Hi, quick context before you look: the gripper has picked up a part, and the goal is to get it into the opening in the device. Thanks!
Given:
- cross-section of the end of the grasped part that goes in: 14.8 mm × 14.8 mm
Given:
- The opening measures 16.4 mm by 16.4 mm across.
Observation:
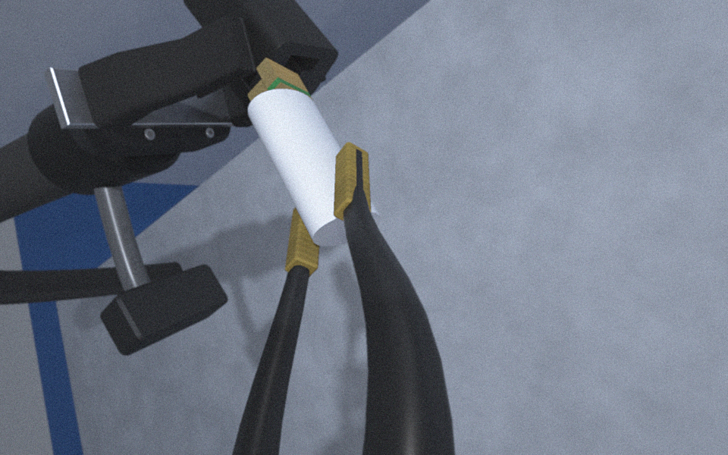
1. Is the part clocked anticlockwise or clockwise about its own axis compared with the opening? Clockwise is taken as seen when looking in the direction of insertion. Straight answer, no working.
clockwise
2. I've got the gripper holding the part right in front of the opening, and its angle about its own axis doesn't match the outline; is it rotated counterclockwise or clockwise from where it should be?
It's rotated 12° clockwise from where it should be.
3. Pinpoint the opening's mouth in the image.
(295, 74)
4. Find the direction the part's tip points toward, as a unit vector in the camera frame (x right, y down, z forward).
[-0.47, -0.83, 0.30]
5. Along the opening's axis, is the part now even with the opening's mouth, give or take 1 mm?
no
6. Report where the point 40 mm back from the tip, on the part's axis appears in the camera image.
(321, 180)
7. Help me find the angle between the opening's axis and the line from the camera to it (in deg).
58°
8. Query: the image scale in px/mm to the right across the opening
2.6
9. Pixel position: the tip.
(267, 81)
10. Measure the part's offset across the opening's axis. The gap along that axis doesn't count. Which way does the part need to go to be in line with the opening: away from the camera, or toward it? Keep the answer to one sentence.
It needs to go away from the camera.
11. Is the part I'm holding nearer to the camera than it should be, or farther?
It's nearer than it should be.
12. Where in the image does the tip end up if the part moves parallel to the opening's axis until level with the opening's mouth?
(246, 54)
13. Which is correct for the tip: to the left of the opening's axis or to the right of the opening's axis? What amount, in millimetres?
left, 9 mm
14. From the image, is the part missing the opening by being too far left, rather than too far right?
Yes
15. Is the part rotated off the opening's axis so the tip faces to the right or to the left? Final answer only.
right
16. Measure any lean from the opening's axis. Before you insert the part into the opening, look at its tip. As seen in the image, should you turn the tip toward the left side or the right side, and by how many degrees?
The left side, 7 degrees
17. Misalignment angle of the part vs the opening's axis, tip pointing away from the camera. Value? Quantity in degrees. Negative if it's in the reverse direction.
7
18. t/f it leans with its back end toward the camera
true
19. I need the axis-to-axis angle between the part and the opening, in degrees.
10°
